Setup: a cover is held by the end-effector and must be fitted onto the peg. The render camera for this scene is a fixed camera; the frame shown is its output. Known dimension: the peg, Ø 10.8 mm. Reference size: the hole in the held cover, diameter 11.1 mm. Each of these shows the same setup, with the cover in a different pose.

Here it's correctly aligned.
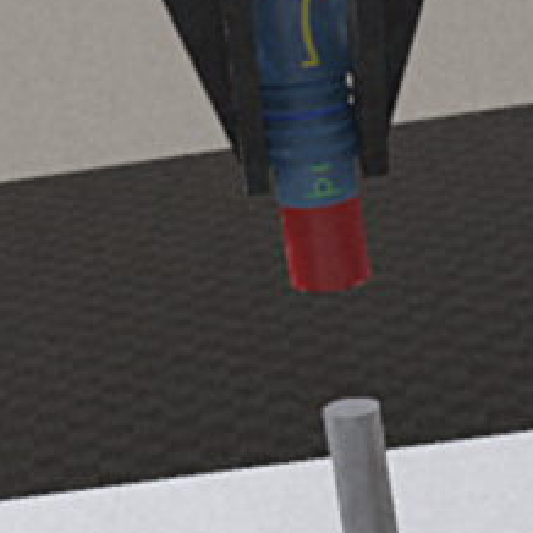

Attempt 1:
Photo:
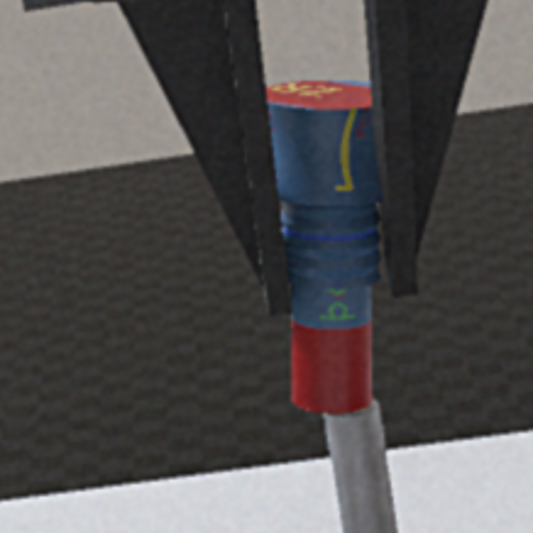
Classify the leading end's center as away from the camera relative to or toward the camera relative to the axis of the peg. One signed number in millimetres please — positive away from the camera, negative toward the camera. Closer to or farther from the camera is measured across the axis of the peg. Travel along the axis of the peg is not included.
-4.2
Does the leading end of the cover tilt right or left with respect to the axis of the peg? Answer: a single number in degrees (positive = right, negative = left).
-8
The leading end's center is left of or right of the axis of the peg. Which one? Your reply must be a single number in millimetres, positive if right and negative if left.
-3.4
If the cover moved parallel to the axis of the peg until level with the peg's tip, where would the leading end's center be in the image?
[334, 416]
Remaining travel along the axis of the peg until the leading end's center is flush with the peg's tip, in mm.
3.1 mm

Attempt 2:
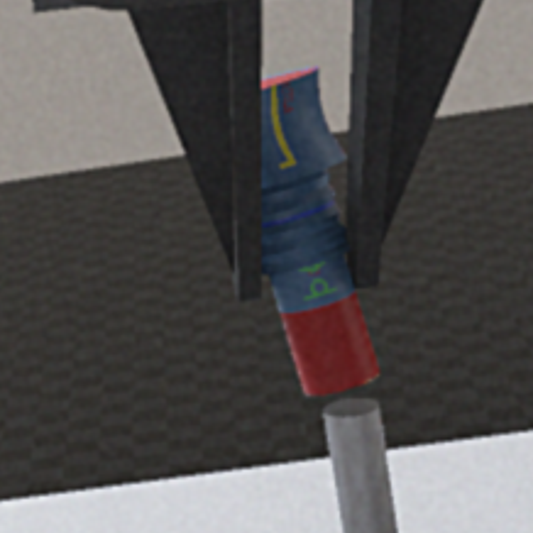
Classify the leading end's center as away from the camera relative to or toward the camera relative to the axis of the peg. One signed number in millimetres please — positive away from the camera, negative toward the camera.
2.3
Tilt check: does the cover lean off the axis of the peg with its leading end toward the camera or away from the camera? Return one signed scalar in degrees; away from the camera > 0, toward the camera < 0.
-7
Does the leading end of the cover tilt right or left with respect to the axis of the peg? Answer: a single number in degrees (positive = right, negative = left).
8
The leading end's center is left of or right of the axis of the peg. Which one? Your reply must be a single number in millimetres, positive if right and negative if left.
-0.9
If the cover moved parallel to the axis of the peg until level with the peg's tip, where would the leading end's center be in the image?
[345, 404]
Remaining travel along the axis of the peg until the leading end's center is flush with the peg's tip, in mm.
4.4 mm

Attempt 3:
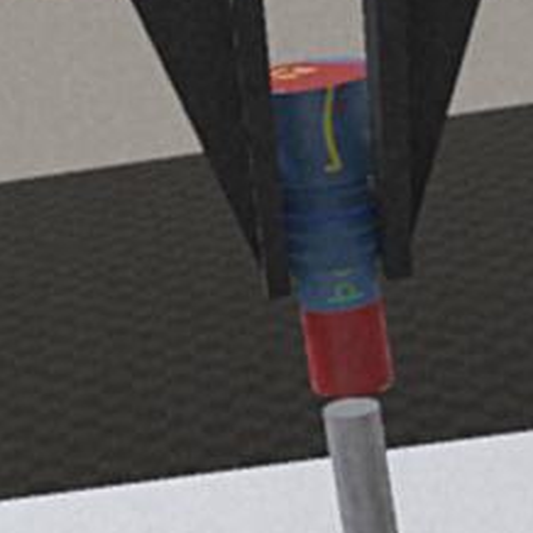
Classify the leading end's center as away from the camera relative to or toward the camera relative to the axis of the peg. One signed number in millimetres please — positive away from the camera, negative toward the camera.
-10.1
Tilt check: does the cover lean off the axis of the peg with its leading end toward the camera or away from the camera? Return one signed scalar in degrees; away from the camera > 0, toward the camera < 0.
0
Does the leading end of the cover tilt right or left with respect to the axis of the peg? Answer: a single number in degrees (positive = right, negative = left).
0
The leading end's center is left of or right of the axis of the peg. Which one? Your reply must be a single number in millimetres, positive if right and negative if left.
1.1
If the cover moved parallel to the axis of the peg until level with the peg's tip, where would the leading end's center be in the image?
[359, 424]
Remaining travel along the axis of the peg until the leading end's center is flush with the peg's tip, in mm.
8.1 mm

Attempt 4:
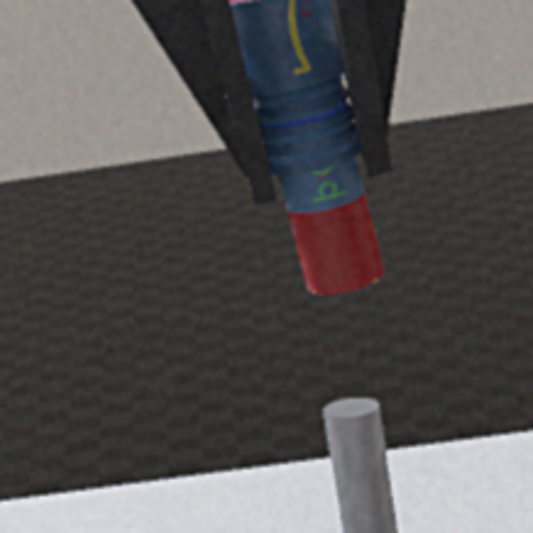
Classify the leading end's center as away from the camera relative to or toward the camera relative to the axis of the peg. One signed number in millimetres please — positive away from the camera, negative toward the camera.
3.5
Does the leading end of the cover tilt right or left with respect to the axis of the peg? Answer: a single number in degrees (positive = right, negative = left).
5
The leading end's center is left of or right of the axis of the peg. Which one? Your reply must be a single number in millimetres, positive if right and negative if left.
2.9
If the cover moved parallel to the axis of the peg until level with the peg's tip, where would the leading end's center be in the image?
[365, 399]
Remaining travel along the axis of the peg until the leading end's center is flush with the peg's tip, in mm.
24.3 mm

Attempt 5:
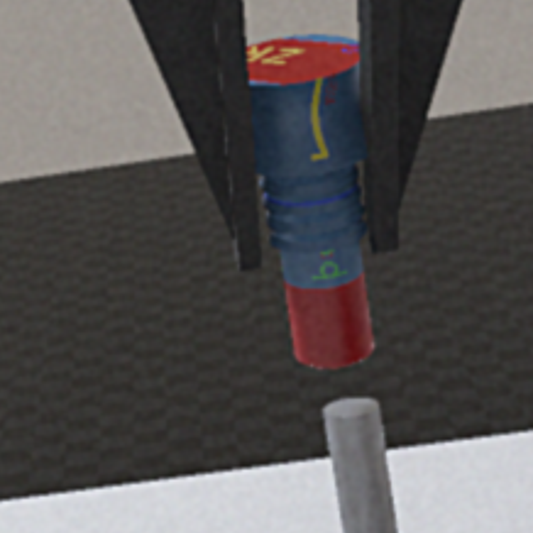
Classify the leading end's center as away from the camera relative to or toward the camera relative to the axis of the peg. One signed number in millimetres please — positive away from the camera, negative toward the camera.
0.9
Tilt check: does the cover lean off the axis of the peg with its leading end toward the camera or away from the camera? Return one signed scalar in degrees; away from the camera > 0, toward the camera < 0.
8
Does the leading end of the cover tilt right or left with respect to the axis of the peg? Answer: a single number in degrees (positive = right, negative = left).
-1
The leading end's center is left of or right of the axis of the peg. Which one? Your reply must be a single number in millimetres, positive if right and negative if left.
-1.4
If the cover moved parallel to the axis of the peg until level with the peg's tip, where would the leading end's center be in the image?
[343, 407]
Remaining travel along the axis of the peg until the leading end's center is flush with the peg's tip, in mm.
11.4 mm

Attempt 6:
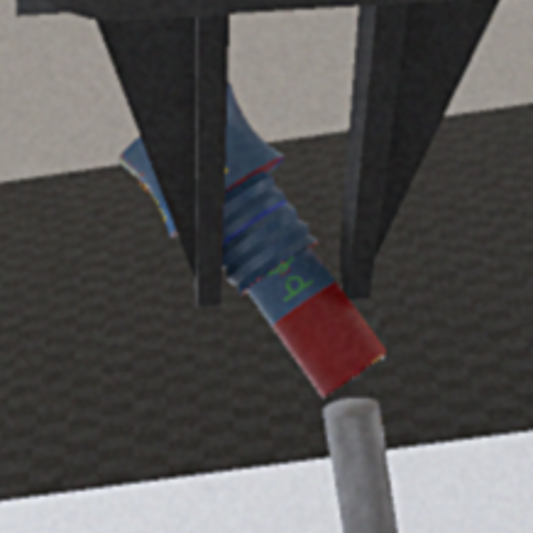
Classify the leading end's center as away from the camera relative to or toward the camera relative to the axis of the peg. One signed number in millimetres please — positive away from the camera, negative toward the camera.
-2.2
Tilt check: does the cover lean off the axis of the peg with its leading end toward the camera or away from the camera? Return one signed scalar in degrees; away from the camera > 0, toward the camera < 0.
-20
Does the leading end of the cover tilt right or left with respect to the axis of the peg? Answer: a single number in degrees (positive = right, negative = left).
27
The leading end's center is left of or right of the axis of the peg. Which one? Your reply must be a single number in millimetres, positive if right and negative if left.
1.8
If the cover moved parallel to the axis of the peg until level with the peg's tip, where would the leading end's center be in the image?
[360, 410]
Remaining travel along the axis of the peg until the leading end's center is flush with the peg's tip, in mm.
7.0 mm

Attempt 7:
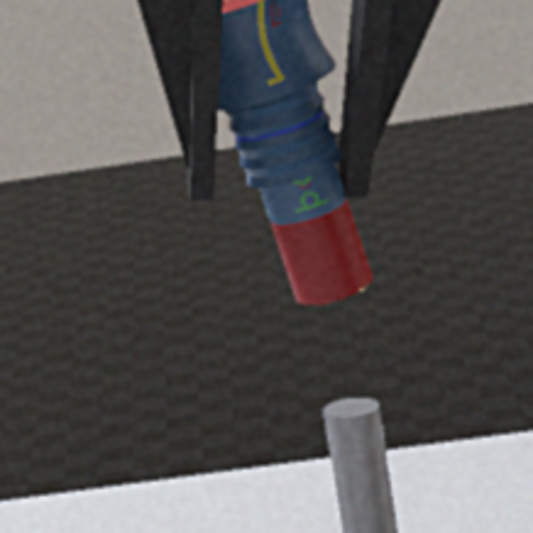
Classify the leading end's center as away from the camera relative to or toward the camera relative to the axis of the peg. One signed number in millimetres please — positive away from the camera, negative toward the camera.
-2.9
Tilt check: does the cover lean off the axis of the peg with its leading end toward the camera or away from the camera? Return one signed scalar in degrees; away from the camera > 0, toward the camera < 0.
1
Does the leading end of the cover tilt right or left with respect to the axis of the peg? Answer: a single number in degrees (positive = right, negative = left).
9
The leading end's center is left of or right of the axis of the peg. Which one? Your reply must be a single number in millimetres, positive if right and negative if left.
0.4
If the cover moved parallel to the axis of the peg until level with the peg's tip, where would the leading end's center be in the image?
[354, 412]
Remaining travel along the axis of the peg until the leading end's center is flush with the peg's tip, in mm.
24.8 mm
